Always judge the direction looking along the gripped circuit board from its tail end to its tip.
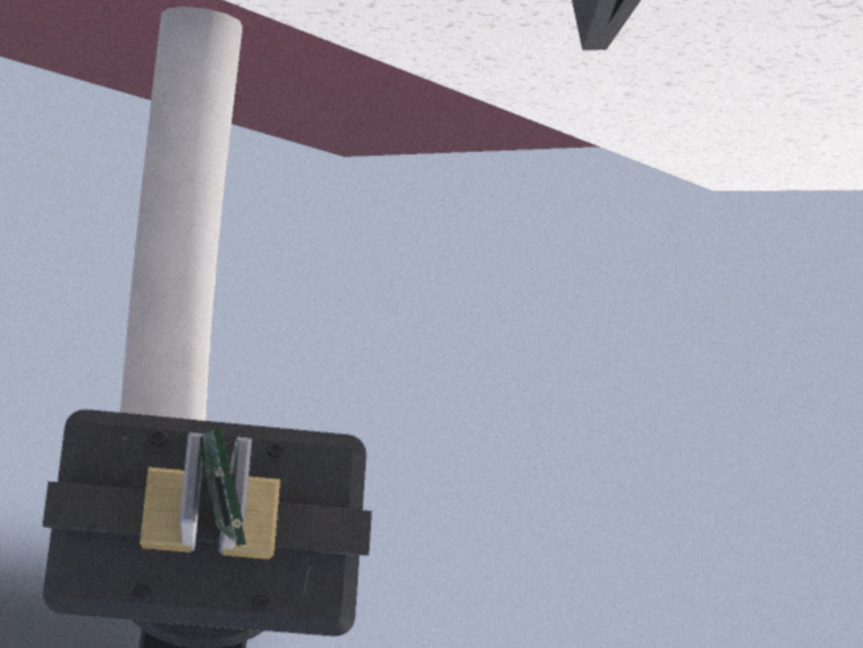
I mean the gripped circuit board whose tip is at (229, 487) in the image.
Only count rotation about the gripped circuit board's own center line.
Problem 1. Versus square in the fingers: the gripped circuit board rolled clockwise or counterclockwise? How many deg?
clockwise, 18 degrees

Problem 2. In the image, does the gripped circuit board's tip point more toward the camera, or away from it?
toward
